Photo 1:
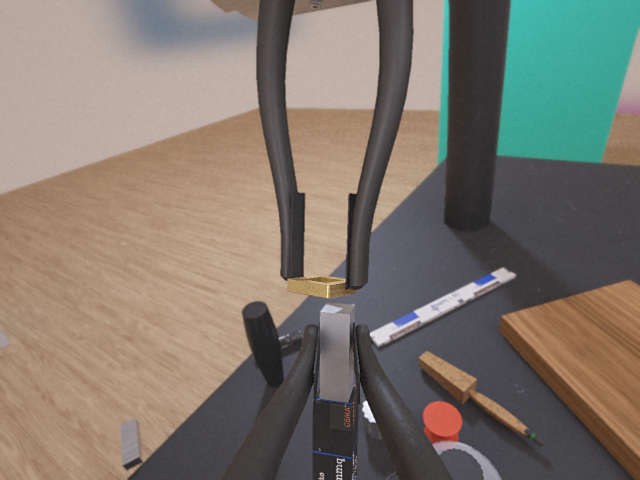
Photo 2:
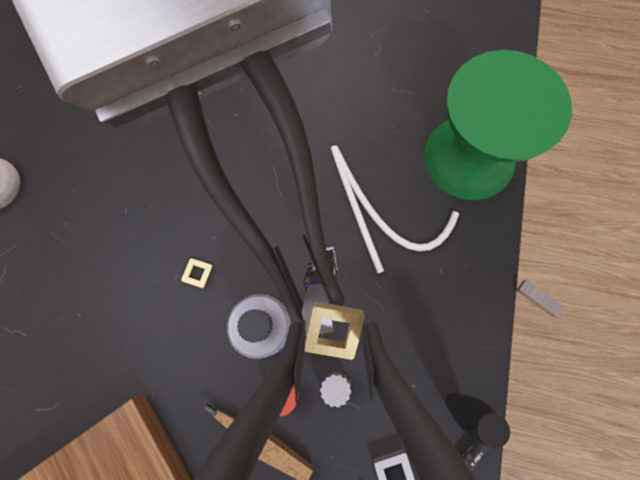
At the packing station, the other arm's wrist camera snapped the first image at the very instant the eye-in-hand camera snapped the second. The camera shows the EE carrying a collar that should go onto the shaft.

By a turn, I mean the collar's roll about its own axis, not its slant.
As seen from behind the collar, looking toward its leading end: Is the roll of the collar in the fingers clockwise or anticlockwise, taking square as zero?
clockwise
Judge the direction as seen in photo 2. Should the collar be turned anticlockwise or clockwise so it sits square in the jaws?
anticlockwise
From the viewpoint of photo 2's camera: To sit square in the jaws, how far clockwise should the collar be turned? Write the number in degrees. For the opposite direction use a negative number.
-12.1
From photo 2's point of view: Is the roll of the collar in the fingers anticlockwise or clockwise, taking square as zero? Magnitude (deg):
clockwise, 12.1°
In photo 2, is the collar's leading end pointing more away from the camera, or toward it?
away
